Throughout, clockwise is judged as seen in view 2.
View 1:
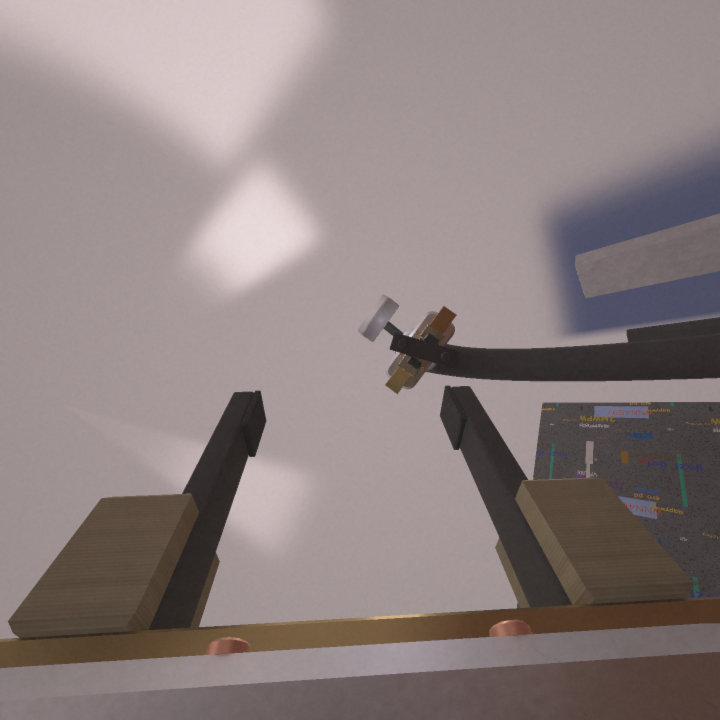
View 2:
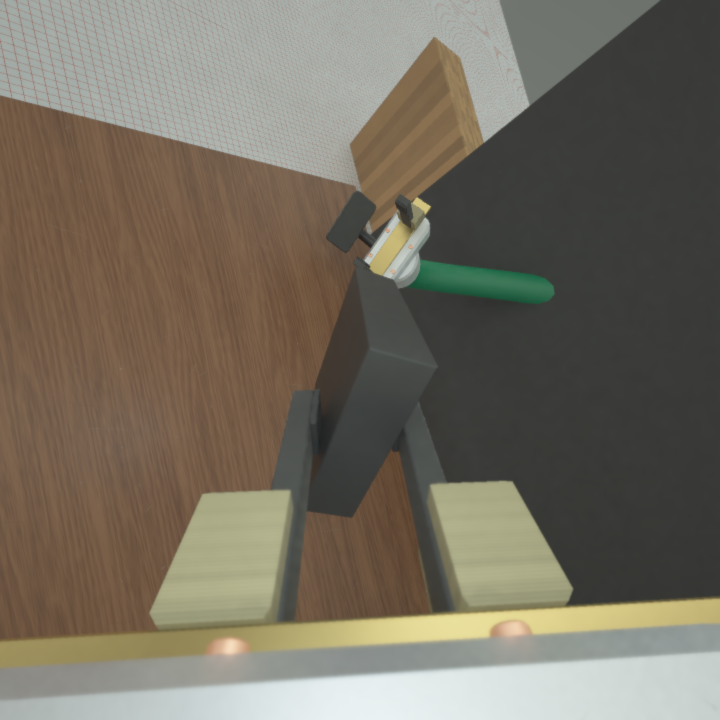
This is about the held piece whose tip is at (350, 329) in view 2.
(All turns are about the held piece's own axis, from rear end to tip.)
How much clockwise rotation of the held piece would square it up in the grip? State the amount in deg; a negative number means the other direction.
-19.2

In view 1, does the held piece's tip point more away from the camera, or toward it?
Toward
